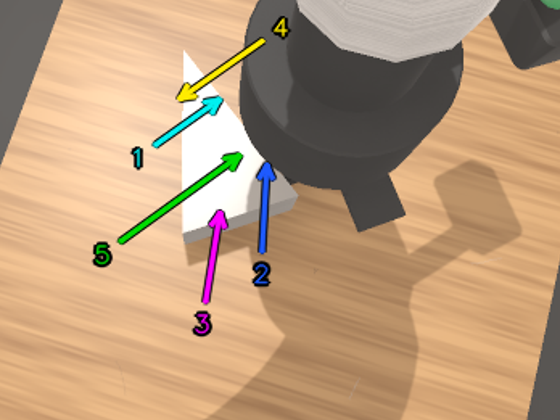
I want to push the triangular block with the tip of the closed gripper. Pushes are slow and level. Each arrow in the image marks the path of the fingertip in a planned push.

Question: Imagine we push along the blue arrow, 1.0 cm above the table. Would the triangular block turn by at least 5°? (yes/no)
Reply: yes
